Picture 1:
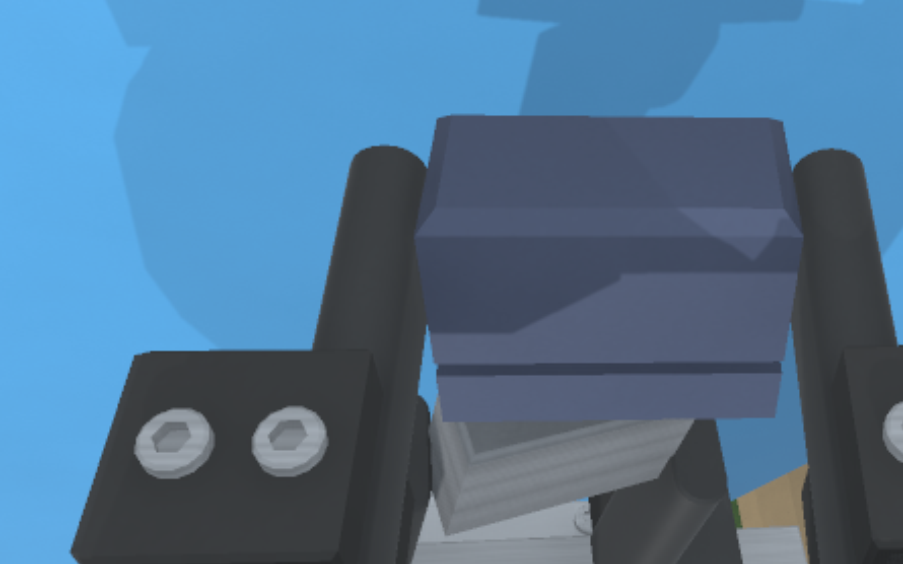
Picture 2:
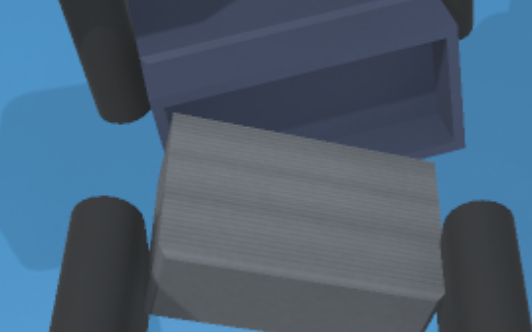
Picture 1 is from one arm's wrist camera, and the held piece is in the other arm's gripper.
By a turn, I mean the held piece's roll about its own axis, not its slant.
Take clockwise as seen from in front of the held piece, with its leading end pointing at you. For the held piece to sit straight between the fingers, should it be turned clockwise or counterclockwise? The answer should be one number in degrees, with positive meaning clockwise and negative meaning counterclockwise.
14
